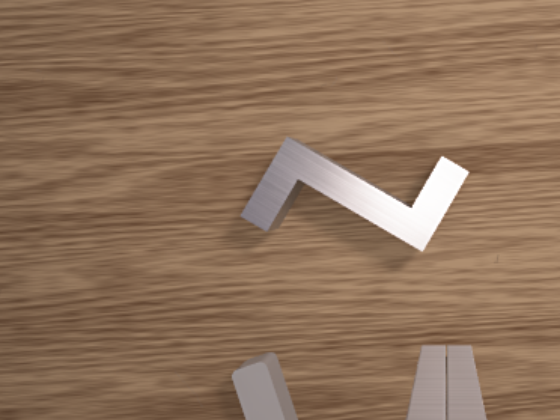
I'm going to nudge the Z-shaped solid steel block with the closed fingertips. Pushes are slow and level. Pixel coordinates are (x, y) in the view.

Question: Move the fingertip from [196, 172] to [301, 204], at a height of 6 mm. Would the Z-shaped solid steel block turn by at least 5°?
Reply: Yes.

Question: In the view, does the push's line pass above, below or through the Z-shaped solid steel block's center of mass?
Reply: Below it

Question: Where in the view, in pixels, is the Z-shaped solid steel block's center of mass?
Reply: [357, 193]

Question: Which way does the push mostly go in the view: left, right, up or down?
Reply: right
